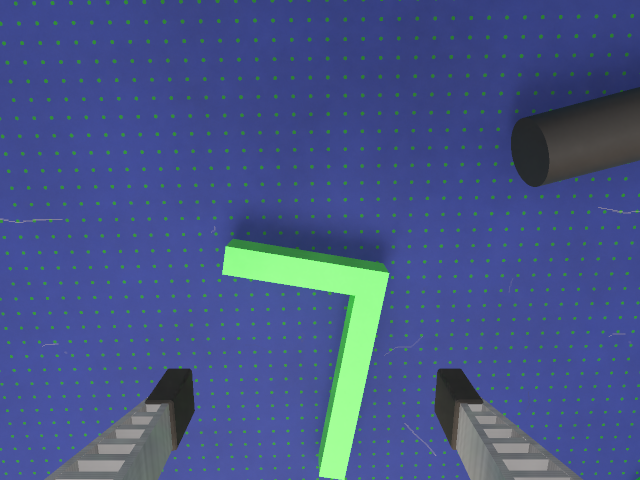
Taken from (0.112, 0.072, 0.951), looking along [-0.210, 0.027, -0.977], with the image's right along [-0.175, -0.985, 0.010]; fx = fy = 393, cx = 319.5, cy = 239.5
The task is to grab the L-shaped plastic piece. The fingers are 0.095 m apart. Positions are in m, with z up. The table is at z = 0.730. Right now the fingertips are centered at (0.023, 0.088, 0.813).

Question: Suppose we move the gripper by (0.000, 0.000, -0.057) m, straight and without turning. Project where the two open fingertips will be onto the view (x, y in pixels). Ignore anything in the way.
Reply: (226, 327) and (403, 328)

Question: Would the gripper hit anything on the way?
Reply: No.

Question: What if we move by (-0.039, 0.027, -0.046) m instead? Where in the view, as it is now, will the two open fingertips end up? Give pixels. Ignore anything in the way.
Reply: (188, 413) and (368, 413)

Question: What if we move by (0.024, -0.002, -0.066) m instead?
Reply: (224, 279) and (398, 280)

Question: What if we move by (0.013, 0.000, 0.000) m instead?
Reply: (185, 360) and (431, 360)

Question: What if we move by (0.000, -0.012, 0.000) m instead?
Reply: (222, 386) and (465, 386)
